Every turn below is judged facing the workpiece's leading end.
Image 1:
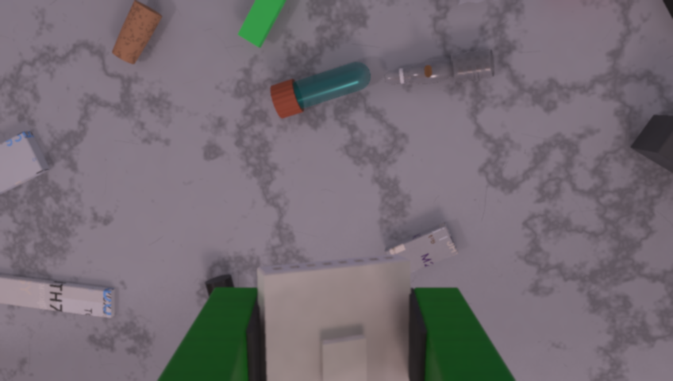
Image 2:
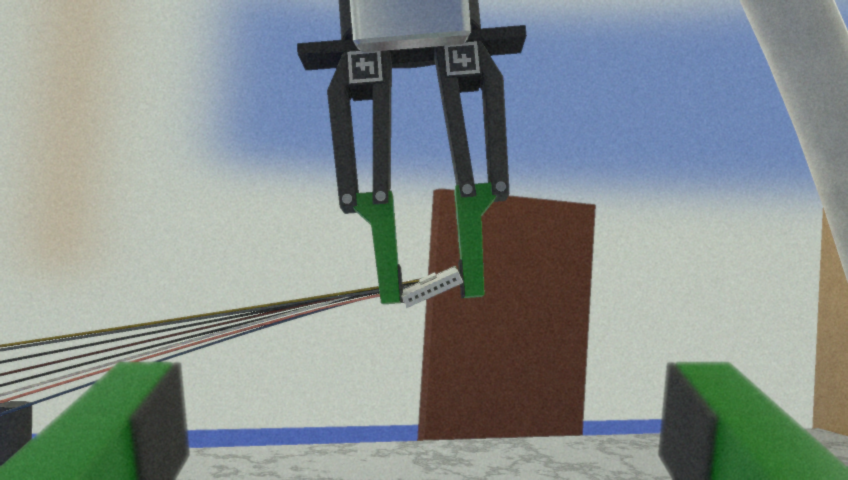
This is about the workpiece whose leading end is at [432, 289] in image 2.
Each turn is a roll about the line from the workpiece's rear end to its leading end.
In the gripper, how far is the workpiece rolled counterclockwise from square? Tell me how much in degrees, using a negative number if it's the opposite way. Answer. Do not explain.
20

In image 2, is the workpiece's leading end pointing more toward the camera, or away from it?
toward
